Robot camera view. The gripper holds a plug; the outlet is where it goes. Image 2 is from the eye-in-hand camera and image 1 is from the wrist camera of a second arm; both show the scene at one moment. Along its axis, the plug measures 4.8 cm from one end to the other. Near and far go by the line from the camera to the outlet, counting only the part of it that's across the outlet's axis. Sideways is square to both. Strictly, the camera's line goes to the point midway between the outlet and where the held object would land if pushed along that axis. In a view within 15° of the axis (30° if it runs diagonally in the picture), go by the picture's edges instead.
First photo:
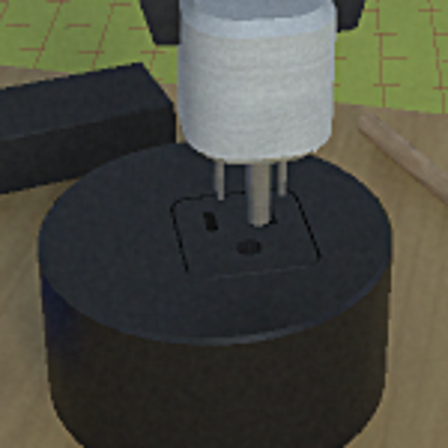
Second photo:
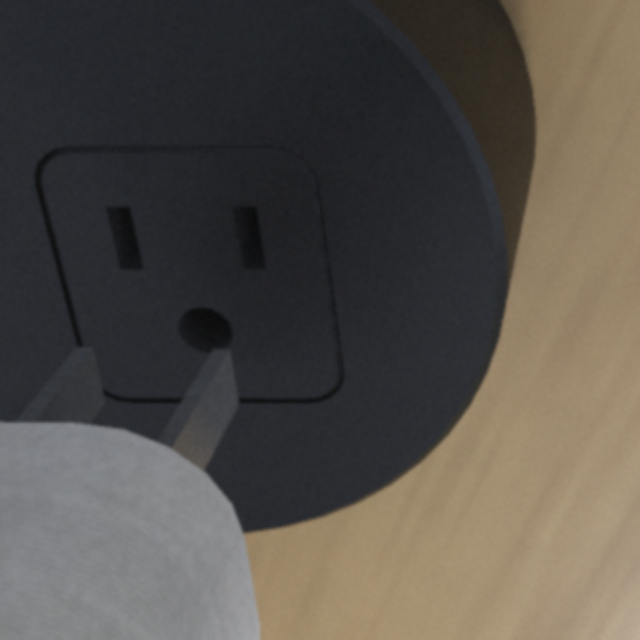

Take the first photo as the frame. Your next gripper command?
Move the plug 2.0 mm left and 7.7 mm away from the camera. Then slide it straight in.
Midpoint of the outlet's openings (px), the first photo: x=243, y=231
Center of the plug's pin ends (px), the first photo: x=253, y=204
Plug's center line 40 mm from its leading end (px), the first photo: x=255, y=28
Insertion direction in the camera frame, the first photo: [-0.01, 0.89, 0.46]
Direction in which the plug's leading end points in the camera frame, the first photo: [-0.02, 0.89, 0.46]
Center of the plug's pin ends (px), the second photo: x=169, y=417
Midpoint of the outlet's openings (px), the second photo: x=195, y=282
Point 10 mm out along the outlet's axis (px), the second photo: x=156, y=336
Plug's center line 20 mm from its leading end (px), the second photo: x=71, y=577
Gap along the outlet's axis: 11.9 mm
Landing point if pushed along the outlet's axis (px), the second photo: x=213, y=346
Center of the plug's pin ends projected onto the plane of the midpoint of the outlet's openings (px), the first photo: x=253, y=252
